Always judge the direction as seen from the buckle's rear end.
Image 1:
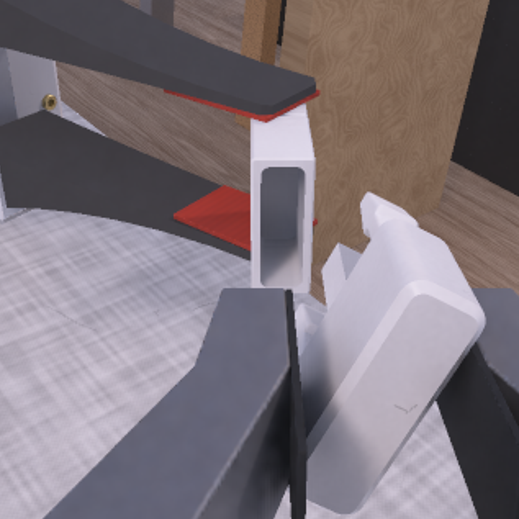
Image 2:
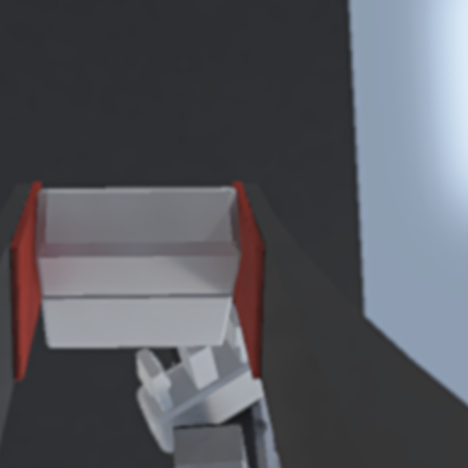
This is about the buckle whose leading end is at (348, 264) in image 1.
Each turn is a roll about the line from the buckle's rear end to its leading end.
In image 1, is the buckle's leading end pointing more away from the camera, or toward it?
Away

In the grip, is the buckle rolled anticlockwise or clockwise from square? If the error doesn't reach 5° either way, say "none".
Clockwise

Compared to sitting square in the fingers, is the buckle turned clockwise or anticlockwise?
Clockwise

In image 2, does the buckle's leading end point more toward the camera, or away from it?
Toward
